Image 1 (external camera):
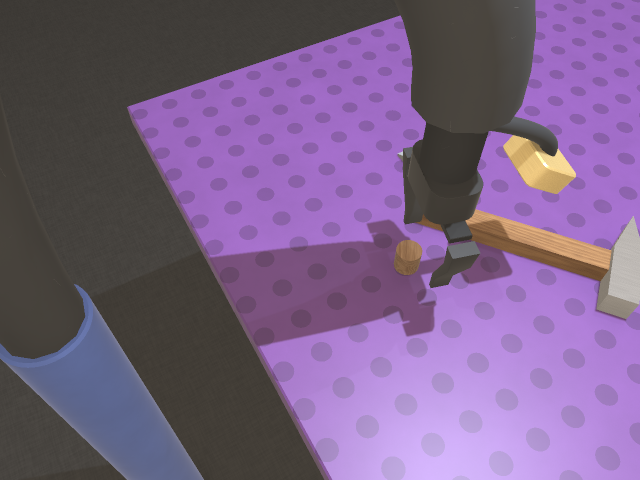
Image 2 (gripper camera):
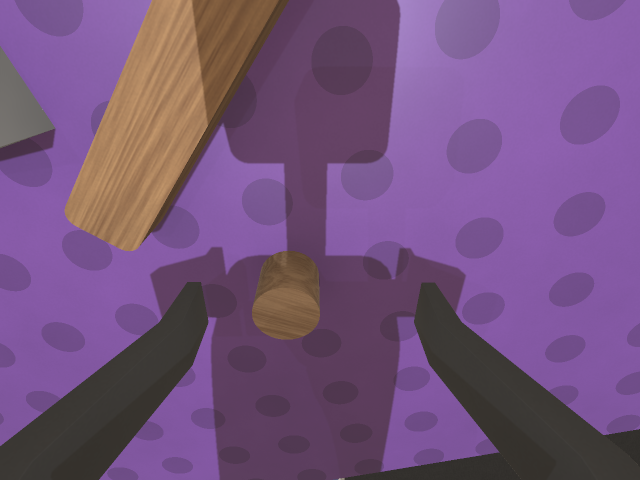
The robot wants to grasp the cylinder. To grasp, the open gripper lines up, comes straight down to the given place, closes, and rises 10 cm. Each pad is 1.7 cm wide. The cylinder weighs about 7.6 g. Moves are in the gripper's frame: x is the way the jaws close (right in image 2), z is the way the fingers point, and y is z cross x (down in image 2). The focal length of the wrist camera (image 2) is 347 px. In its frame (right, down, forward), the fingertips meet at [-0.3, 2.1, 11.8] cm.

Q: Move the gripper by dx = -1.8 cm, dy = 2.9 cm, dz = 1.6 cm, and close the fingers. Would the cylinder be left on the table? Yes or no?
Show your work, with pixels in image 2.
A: Open fingertips: [181, 332] and [354, 332]
Their height above the table: 1.7 cm
Way in: clear.
The fingers overlap it by 0.9 cm from their tips.
They only catch its edge, so the first finger pushes it aside.
Answer: Yes

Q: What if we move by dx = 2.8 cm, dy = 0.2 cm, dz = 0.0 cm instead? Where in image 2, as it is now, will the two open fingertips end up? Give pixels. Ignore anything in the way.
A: [288, 308] and [497, 308]

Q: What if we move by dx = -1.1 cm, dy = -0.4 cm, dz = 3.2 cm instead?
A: [197, 245] and [372, 246]

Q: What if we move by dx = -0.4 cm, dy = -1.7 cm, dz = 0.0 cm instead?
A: [185, 259] and [414, 260]

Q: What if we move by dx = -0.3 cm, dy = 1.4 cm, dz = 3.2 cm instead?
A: [223, 280] and [387, 280]

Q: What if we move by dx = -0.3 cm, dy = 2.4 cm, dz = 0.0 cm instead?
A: [206, 353] and [400, 353]
